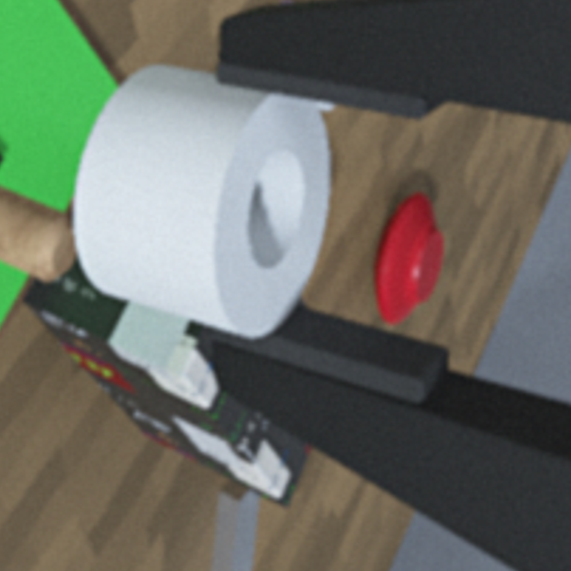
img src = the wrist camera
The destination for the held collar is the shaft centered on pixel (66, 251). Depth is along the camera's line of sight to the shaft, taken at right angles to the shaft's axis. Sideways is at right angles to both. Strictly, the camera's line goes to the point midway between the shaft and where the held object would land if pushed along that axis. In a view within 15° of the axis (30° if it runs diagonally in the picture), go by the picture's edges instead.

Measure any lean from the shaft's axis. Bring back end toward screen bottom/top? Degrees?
Toward screen bottom, 5.5°
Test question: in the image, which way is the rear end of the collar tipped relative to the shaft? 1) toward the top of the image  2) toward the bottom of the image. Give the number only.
1
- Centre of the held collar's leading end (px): (142, 176)
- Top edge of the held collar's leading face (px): (174, 69)
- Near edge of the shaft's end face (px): (55, 247)
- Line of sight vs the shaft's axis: 56.9 degrees
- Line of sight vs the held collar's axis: 56.0 degrees
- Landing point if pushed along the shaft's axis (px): (99, 160)
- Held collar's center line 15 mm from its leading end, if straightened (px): (253, 218)
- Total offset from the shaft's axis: 10.0 mm
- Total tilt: 6.4 degrees
